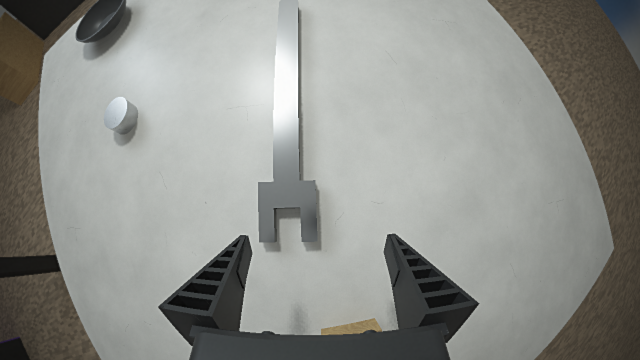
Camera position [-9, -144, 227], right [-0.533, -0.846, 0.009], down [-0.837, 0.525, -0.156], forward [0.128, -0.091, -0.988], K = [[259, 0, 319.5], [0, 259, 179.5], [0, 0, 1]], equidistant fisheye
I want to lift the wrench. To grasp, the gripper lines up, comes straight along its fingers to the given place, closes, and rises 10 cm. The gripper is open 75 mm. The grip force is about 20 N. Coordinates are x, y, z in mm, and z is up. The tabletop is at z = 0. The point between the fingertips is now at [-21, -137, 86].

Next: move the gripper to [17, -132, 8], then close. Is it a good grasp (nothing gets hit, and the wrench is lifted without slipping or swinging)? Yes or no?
No

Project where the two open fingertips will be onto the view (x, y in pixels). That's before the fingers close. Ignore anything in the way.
[246, 202] and [333, 201]
